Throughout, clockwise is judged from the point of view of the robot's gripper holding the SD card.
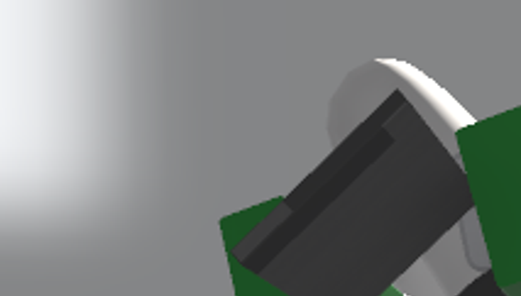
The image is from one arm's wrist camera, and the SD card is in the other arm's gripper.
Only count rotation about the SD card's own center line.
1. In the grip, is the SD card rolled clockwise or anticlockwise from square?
Clockwise
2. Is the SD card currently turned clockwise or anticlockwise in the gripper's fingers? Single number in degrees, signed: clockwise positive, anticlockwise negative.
26
